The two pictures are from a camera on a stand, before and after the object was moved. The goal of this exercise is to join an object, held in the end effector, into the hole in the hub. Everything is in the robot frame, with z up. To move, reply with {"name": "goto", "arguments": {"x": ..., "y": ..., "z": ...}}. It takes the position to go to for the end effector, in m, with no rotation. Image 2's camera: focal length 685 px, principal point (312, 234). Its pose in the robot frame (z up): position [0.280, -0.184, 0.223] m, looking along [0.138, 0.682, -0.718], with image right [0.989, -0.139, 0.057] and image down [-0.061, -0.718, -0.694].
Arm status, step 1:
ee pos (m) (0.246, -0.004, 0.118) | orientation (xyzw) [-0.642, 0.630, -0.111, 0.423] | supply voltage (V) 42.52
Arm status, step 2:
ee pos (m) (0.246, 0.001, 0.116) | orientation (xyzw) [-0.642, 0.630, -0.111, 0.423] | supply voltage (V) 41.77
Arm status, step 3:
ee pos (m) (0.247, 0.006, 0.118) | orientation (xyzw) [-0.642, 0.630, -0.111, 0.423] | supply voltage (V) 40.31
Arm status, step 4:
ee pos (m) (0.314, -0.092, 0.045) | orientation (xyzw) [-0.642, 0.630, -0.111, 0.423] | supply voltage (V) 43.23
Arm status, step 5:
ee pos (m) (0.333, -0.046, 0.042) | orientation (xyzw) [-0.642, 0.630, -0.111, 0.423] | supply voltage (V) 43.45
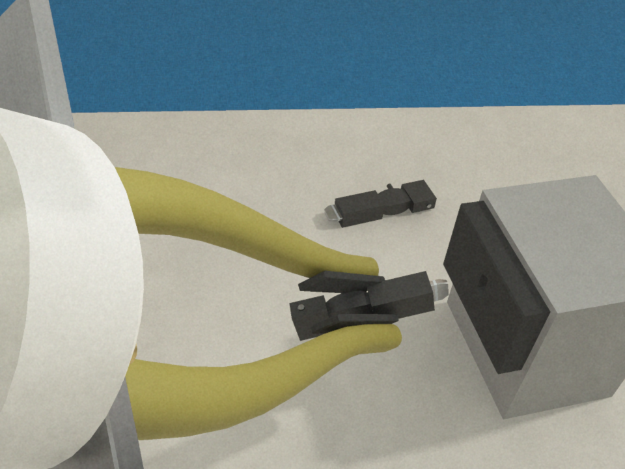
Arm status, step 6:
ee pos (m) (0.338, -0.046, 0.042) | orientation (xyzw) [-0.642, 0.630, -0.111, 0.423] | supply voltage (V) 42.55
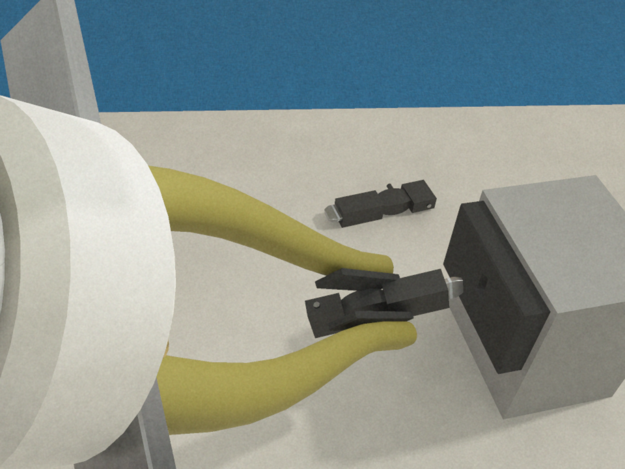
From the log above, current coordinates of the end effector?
(0.338, -0.046, 0.042)
